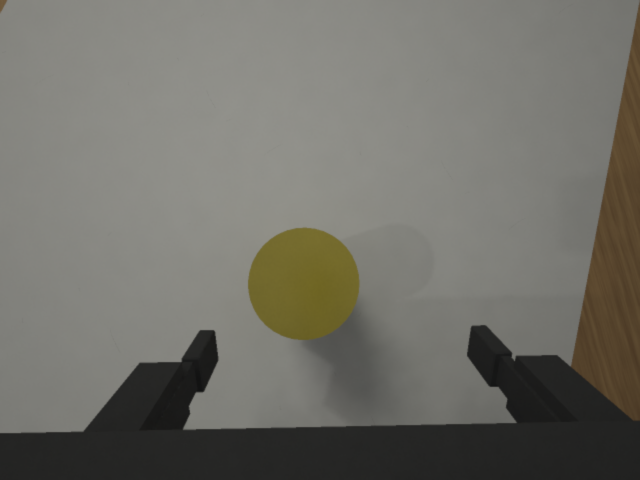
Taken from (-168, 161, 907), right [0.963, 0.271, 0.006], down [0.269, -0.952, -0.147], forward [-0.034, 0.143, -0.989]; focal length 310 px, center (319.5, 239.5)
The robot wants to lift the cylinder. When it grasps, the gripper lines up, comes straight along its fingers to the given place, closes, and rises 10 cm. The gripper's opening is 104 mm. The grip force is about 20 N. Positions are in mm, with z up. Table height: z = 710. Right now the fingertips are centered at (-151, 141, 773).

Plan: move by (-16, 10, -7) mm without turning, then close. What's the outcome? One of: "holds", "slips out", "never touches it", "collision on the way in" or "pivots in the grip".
holds

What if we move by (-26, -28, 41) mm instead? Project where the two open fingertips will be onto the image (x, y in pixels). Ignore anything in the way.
(45, 451) and (428, 443)

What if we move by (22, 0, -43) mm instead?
(280, 341) and (469, 338)
